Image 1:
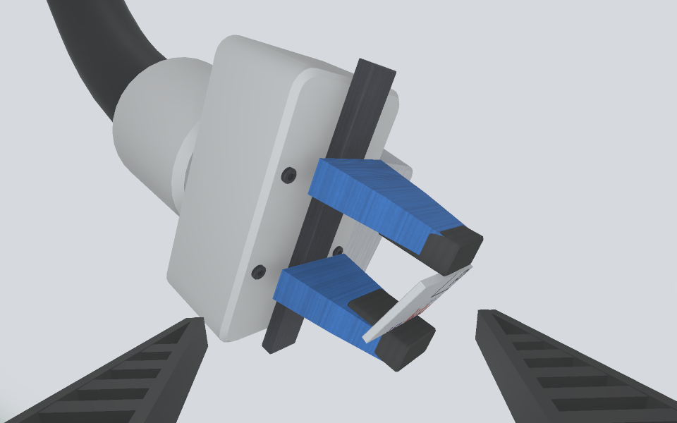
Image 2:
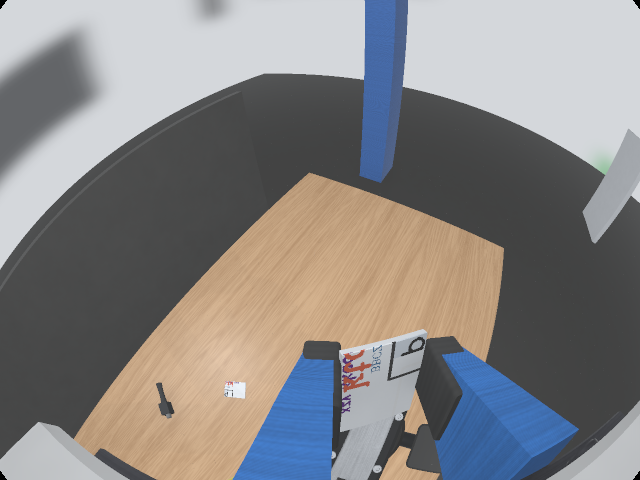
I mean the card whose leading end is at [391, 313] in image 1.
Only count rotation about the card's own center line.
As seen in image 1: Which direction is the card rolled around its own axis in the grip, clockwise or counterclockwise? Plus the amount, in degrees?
Clockwise, 18°
